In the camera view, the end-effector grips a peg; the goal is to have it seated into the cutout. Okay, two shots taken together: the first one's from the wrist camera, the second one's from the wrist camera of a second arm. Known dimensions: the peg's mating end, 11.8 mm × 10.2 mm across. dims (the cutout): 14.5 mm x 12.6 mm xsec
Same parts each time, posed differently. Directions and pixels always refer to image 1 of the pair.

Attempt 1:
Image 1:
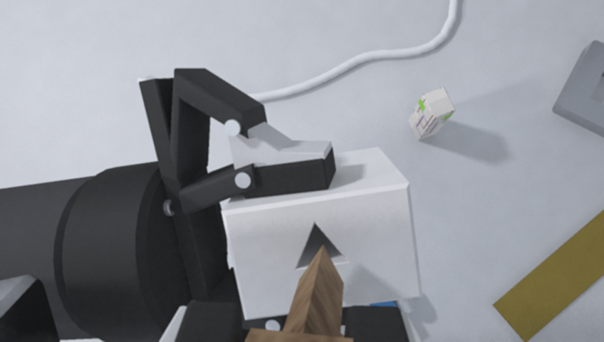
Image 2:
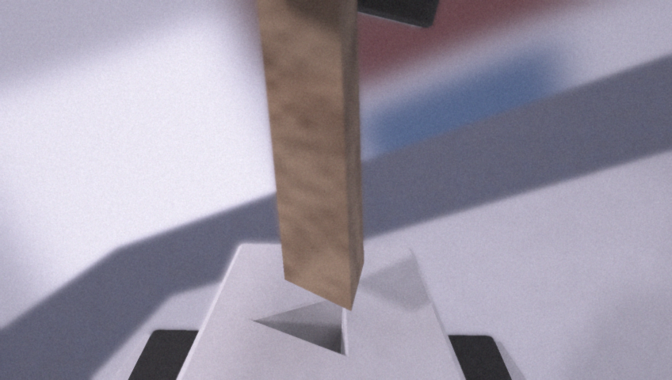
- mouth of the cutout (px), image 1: (319, 251)
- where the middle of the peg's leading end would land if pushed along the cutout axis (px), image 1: (321, 259)

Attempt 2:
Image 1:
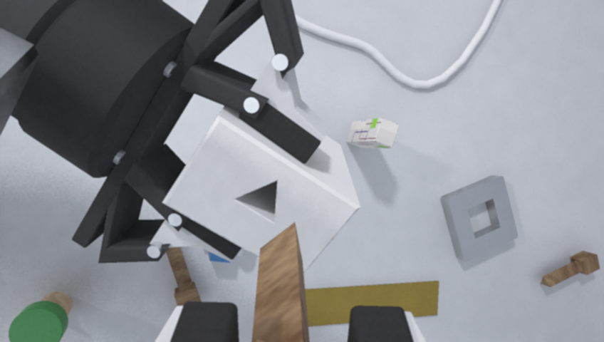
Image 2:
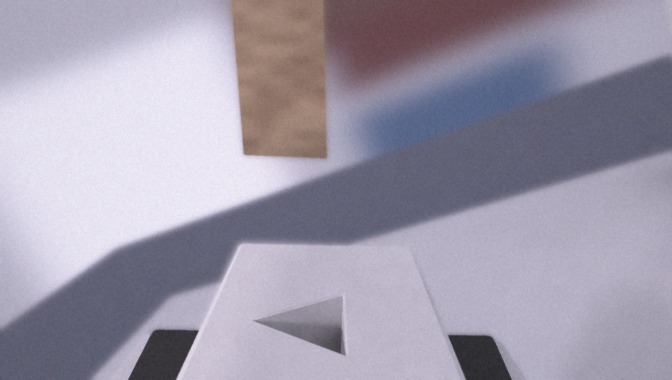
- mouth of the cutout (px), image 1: (262, 201)
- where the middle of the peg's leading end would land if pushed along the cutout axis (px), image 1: (287, 204)

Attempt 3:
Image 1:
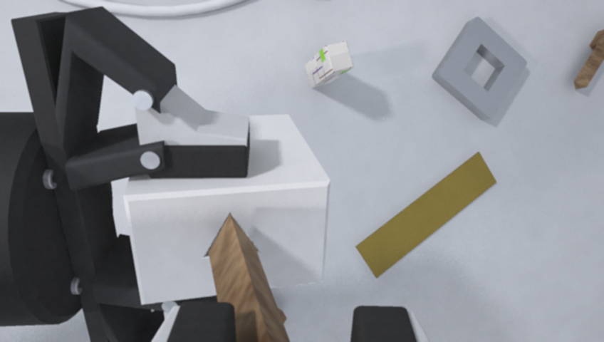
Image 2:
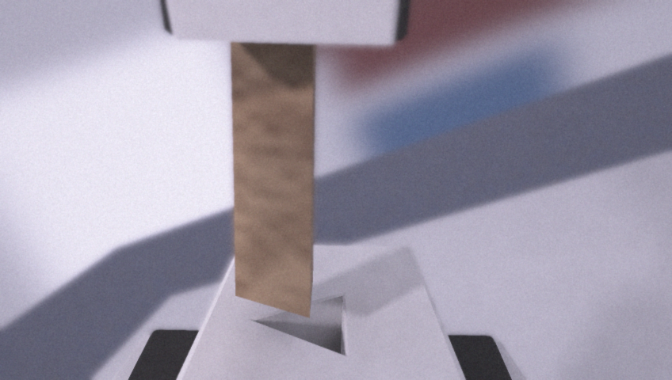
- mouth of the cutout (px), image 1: (231, 241)
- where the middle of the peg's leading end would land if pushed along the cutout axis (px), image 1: (230, 229)

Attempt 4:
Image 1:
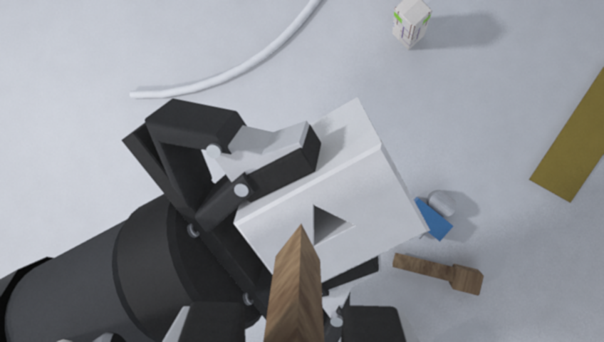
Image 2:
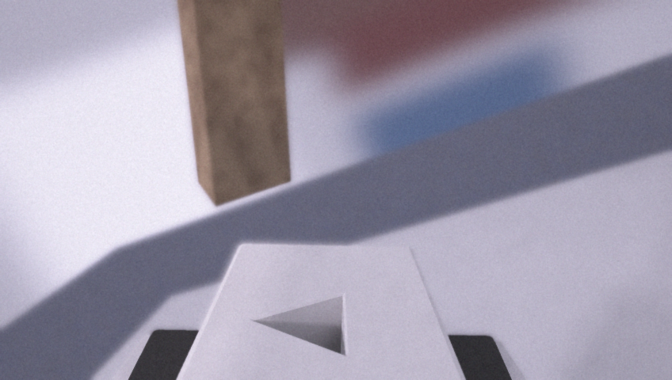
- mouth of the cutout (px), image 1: (327, 226)
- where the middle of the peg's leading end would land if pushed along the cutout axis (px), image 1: (299, 210)

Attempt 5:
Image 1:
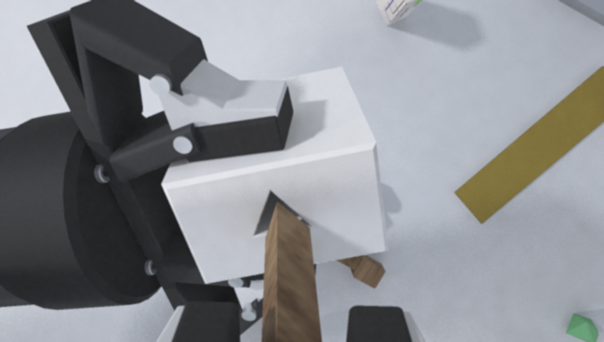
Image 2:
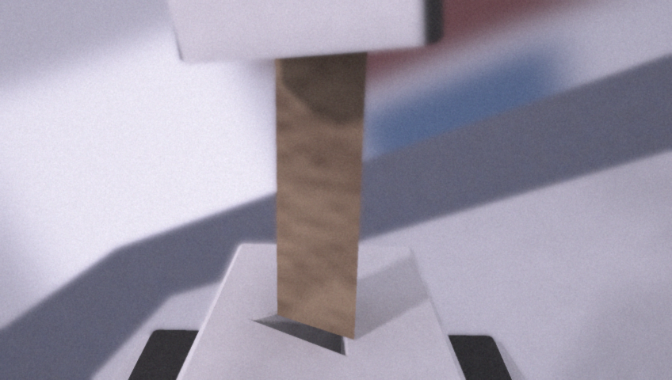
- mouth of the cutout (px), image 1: (278, 218)
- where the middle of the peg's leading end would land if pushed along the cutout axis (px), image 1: (284, 222)
